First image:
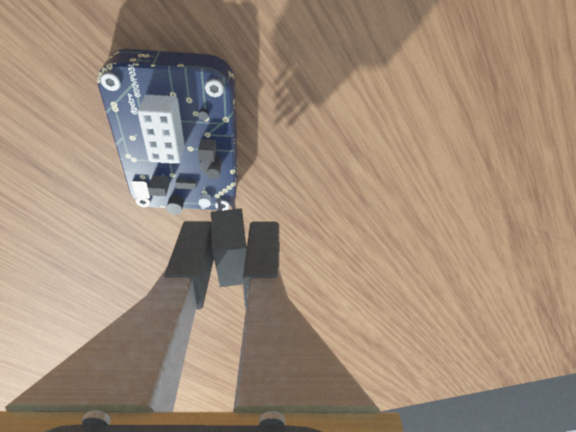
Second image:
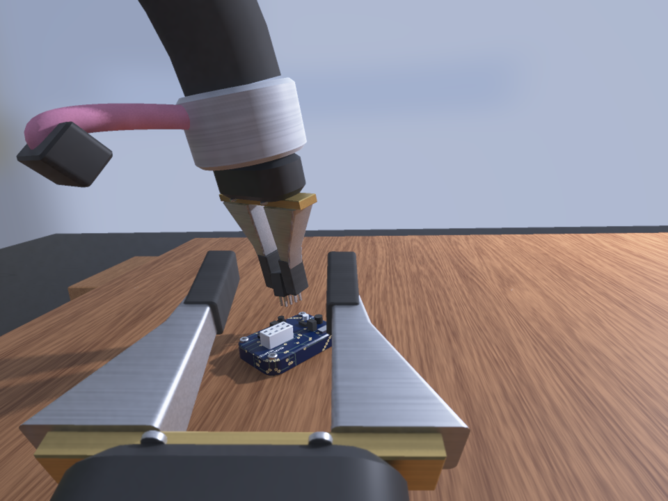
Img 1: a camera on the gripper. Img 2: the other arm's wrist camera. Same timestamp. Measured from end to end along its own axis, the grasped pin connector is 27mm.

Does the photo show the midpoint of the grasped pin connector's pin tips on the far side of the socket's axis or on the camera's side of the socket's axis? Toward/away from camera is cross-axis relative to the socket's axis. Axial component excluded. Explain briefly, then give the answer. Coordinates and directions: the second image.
The second image: tip at (291, 303), socket at (276, 328)
The first image: tip at (227, 212), socket at (159, 138)
Let g be the gap along the axis, d the offset away from the second image's camera, and s the offset to the right in the second image
s ≈ 12.4 mm
In the second image it looks 18.1 mm out along the axis: 0.9 g + 0.44 d - 0.01 s = 18.1
In the first image it looks 32.6 mm across the axis (right is positive): 0.98 d - 0.21 s = 32.6
Solving: g = 2.7 mm, d = 35.9 mm
Final answer: Far side

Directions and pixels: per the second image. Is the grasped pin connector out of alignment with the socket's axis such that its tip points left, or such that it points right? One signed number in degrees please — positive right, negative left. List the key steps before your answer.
Tip at (291, 303)
10 mm back along its center line: (289, 290)
If it were straight, that would be at (290, 291)
The difference has a component of 1.3 px left
At about 1.3 px/mm, that's 1.3 / 1.3 = 1.0 mm
Its rear end leans asin(1.0 / 10) = 6° that way, so its tip points right
Final answer: 6

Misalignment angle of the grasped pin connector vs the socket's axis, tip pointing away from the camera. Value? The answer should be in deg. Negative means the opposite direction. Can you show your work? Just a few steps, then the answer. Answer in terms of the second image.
If it were straight, the grasped pin connector would be seen about 67° from end-on
It's seen about 75° from end-on
Its rear end leans 75 - 67 = 8° away from the camera, so its tip points towards the camera
Final answer: -8
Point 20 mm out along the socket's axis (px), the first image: (145, 178)
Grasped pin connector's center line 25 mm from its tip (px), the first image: (232, 264)
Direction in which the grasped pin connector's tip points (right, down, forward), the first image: [-0.16, -0.73, 0.67]
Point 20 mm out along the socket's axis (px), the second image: (273, 301)
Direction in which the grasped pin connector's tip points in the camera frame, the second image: [0.16, 0.98, 0.14]
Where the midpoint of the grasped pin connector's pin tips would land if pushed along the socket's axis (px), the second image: (291, 306)
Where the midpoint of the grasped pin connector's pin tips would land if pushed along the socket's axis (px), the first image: (228, 207)
